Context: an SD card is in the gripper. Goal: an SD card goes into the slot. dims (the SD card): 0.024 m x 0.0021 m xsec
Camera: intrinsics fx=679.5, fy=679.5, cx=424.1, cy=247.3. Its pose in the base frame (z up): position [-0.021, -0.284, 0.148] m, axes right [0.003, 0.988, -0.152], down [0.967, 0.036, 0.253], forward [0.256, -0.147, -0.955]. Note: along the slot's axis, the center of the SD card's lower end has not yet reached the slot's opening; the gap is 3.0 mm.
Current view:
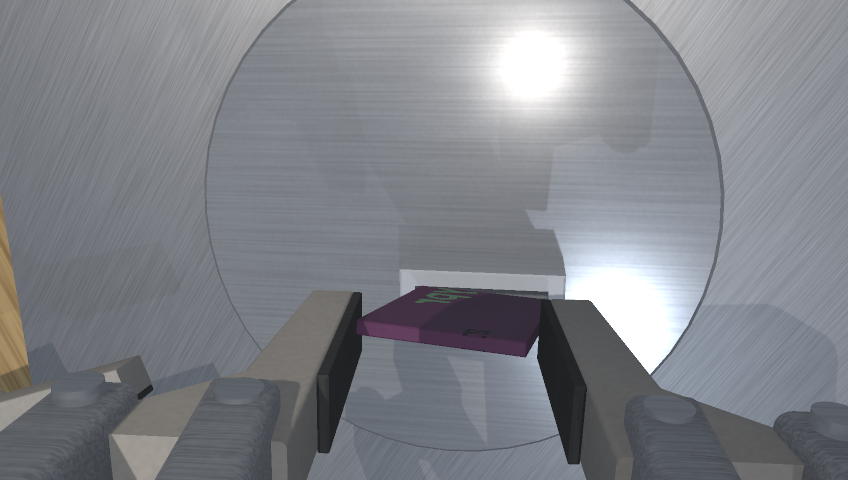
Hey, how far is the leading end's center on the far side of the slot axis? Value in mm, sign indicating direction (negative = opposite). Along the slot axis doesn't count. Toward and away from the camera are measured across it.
-1

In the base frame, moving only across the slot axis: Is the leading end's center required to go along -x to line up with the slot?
no

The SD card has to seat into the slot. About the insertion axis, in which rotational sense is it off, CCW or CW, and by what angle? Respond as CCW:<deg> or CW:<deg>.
CW:2

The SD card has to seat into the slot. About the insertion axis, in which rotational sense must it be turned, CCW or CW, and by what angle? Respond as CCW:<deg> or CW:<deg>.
CCW:2

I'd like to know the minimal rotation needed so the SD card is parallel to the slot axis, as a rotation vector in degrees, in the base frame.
[-8, 9, 0]

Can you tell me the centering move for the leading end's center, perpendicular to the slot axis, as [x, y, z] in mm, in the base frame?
[0.6, -1.1, 0.0]

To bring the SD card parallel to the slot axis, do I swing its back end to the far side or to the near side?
far side

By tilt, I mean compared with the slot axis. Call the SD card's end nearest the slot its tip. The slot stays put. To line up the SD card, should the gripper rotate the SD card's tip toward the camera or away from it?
Rotate the tip 7° toward the camera.

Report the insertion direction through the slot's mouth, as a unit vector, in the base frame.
[0.00, 0.00, -1.00]

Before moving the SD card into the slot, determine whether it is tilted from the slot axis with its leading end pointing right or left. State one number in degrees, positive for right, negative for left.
10

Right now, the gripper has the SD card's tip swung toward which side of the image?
Right

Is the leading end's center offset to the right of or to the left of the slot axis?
right

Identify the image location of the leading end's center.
(485, 298)

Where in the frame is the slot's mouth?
(480, 295)

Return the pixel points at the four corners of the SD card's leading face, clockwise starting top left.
(422, 285), (553, 299), (552, 311), (421, 296)

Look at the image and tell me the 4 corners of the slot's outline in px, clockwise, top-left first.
(415, 285), (548, 291), (548, 305), (415, 299)

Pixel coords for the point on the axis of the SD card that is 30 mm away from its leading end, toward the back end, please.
(441, 335)

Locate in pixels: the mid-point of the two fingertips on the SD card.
(450, 325)

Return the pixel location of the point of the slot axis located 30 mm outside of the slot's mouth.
(465, 363)

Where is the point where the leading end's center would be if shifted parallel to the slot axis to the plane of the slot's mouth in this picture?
(486, 292)

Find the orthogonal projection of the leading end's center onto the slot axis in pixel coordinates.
(479, 301)

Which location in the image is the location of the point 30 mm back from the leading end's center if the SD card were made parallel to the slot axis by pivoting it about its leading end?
(471, 368)

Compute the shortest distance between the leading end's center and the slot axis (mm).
1 mm
